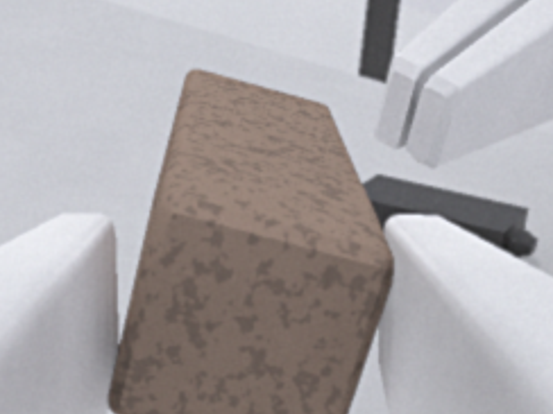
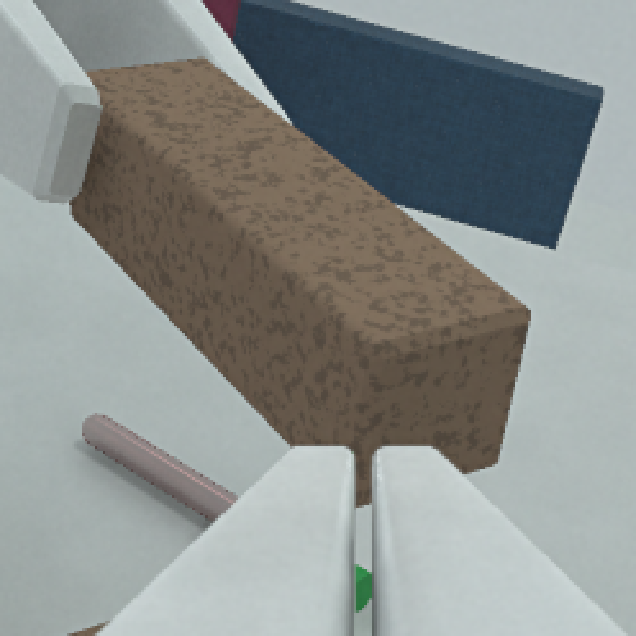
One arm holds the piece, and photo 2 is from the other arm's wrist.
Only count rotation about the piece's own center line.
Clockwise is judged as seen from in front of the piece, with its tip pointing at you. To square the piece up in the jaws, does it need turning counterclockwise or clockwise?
clockwise
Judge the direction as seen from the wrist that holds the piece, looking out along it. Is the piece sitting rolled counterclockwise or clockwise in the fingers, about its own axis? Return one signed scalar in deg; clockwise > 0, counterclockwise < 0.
15
